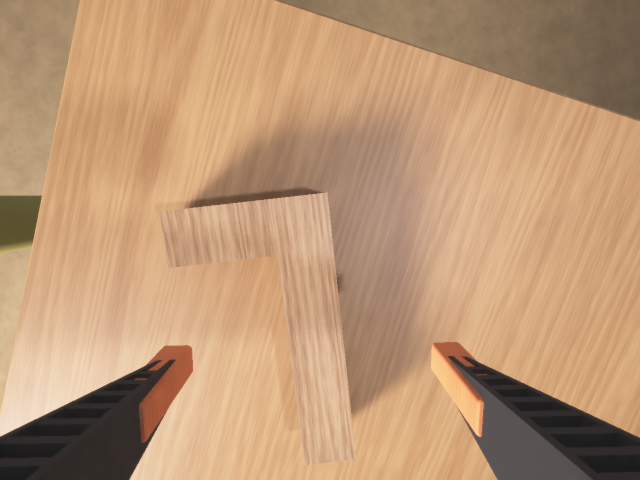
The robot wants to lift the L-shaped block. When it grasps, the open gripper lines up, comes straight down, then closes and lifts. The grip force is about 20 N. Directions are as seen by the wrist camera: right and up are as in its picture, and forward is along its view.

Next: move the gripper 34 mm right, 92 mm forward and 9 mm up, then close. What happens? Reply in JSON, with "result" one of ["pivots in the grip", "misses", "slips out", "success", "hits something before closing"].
{"result": "hits something before closing"}

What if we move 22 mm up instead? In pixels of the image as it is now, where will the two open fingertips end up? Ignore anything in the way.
(193, 296) and (431, 294)

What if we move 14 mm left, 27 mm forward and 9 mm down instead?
(183, 358) and (379, 355)

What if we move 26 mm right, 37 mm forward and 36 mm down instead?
(279, 409) and (462, 406)

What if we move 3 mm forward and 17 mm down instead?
(196, 402) and (428, 398)

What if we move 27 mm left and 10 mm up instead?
(116, 329) and (355, 327)

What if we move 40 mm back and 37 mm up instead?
(131, 263) and (483, 261)

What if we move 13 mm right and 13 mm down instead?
(230, 396) and (468, 393)

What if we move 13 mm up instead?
(193, 322) and (431, 320)
